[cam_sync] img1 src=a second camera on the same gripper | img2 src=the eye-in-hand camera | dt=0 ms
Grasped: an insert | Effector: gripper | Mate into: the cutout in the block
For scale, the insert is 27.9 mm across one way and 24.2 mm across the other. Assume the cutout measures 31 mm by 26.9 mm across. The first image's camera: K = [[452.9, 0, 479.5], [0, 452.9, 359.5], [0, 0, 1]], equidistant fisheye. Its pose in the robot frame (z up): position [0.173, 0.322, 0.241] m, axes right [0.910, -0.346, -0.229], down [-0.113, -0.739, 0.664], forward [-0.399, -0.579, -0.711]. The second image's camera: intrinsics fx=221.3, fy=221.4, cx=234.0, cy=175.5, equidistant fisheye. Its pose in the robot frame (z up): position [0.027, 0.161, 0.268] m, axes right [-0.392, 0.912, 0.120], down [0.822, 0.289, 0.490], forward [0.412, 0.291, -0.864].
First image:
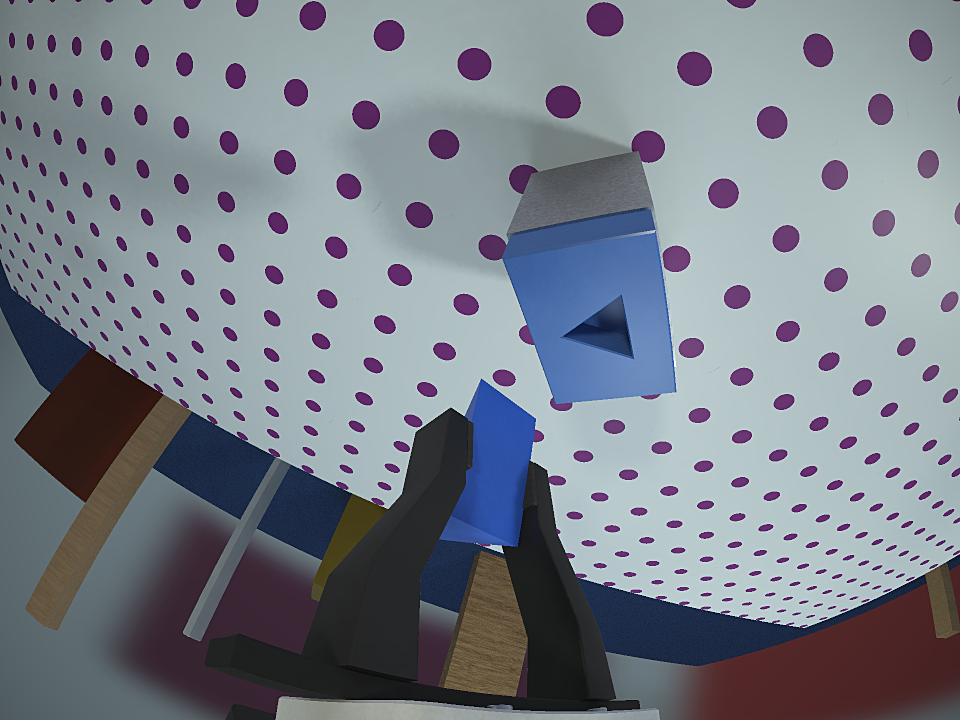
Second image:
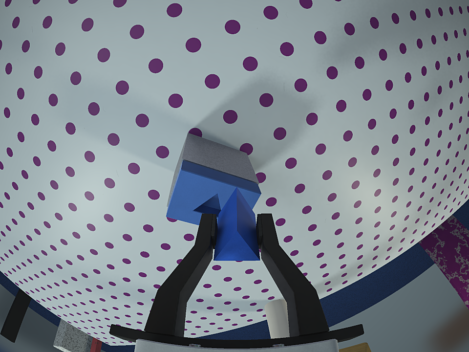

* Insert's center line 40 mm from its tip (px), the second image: (236, 242)
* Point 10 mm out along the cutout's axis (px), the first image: (604, 347)
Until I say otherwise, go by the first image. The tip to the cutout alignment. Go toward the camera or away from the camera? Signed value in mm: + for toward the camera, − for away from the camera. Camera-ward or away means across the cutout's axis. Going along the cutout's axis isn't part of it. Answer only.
9
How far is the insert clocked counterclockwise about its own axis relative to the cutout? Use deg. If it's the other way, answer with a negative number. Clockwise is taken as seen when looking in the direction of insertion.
23
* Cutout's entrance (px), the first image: (605, 331)
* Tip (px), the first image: (493, 406)
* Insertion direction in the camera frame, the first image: [0.23, -0.66, 0.71]
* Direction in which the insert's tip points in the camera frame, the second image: [0.01, -0.44, 0.90]
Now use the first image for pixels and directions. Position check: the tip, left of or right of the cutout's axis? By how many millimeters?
Left, 37 mm
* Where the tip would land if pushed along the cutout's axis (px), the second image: (230, 178)
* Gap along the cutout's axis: 41 mm
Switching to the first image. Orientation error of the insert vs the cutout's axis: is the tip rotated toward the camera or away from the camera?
Toward
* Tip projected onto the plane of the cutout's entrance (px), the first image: (514, 333)
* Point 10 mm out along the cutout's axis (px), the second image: (211, 214)
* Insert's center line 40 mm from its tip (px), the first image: (472, 512)
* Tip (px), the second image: (236, 205)
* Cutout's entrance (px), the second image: (211, 208)
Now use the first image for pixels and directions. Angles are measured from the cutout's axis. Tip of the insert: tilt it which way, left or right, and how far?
3° to the right
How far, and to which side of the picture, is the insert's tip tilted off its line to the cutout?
3° to the left
